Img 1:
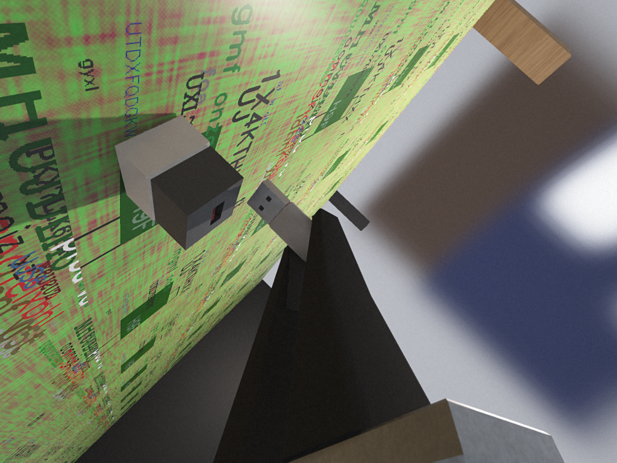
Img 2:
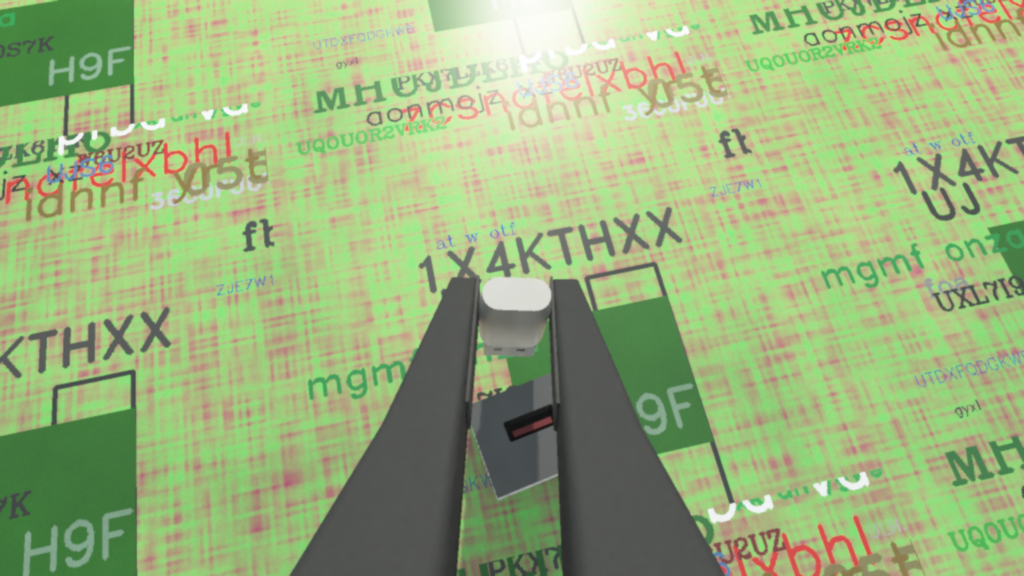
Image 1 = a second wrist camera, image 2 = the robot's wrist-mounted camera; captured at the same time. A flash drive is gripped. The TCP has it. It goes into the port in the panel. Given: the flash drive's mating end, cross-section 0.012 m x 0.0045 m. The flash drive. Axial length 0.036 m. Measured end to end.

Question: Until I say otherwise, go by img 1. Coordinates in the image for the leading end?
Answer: [257, 190]

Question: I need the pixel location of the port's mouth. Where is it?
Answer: [217, 213]

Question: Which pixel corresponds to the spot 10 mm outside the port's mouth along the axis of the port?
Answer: [238, 234]

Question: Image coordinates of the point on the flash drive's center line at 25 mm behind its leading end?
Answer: [304, 238]

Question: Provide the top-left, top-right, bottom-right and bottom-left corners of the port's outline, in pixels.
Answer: [213, 208], [224, 200], [220, 218], [209, 226]

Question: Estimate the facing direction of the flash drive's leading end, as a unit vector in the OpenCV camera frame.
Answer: [-0.71, -0.70, -0.01]

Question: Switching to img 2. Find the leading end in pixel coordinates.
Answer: [508, 347]

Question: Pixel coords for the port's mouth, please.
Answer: [531, 422]

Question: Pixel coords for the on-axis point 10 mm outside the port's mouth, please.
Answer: [532, 417]

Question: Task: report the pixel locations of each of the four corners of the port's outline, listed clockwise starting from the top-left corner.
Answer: [502, 422], [551, 403], [559, 423], [510, 442]

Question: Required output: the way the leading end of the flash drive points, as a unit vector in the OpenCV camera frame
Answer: [-0.05, 0.37, 0.93]

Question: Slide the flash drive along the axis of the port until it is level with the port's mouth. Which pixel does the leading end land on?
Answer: [508, 348]

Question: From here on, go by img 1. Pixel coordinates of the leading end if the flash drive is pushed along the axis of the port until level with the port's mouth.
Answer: [254, 188]

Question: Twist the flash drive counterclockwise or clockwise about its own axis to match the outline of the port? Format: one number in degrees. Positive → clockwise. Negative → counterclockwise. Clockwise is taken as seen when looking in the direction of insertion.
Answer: -22.3

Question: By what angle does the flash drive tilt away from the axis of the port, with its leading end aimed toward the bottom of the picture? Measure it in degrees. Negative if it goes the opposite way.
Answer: -0.6

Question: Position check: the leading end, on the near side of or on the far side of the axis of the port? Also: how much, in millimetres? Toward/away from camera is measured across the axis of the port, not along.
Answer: far side, 10.1 mm

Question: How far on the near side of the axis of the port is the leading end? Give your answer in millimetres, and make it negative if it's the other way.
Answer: -10.1

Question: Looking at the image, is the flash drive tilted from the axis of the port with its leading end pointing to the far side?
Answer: no
